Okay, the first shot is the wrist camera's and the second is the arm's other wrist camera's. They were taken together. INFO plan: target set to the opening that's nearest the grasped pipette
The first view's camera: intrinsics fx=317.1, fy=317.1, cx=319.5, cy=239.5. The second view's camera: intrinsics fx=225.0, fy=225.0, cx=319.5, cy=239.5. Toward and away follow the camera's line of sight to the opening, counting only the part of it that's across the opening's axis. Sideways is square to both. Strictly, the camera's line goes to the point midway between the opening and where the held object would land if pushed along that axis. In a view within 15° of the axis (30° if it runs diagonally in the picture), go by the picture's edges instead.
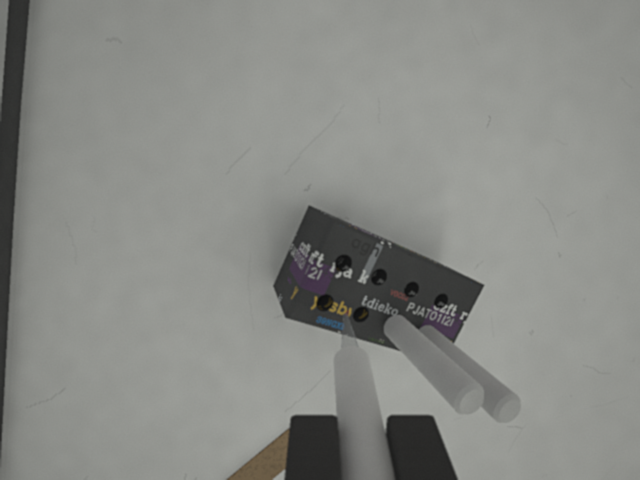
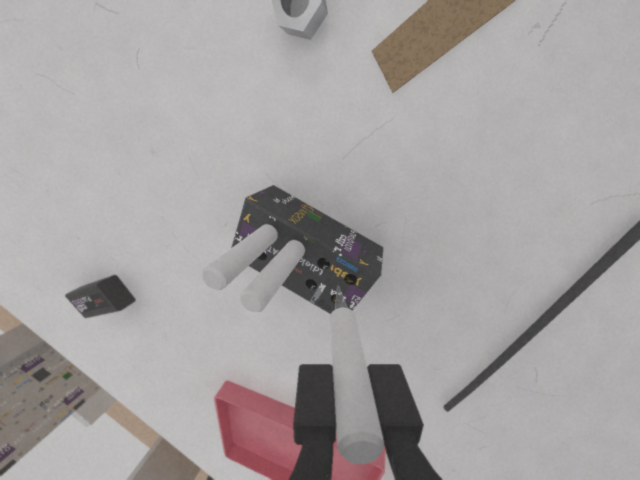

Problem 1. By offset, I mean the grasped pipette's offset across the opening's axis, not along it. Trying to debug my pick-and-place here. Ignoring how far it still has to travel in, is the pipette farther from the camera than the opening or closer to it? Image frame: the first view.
Farther

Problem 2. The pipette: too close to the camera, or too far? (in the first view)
Too far

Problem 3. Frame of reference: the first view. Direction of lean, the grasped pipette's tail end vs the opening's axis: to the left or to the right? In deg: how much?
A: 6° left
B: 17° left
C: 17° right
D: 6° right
B
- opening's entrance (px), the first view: (324, 302)
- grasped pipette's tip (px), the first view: (345, 314)
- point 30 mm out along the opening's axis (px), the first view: (358, 351)
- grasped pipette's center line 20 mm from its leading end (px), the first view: (350, 356)
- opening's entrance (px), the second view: (350, 279)
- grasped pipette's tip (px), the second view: (338, 286)
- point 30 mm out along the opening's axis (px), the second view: (337, 325)
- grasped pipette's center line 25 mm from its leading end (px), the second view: (343, 324)
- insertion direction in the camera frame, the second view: [0.28, -0.42, 0.86]
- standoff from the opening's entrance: 8 mm
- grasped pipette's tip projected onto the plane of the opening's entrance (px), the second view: (341, 276)
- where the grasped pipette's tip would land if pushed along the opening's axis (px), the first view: (336, 303)
